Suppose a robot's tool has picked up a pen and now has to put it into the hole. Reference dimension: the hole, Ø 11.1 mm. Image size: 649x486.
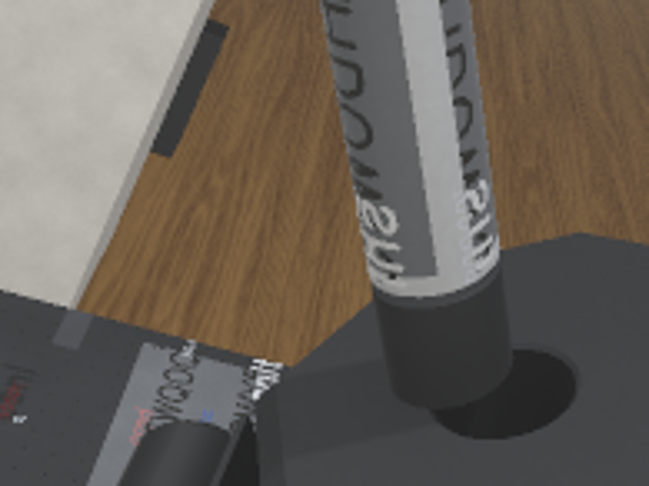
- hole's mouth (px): (505, 387)
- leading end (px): (452, 376)
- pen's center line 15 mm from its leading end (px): (428, 215)
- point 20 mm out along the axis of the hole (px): (482, 160)

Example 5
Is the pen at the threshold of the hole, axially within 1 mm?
yes
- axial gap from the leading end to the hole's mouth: 0 mm
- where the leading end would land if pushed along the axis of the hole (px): (453, 379)

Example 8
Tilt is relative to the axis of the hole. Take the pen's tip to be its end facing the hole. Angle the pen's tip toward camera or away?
toward

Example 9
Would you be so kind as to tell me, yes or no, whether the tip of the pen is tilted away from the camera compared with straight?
Yes

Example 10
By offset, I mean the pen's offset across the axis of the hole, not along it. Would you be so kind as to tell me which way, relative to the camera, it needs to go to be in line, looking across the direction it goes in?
Toward the camera

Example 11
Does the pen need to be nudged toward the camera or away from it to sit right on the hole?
Toward it

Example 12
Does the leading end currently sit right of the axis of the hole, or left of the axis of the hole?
left

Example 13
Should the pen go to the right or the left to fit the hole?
It should go to the right.
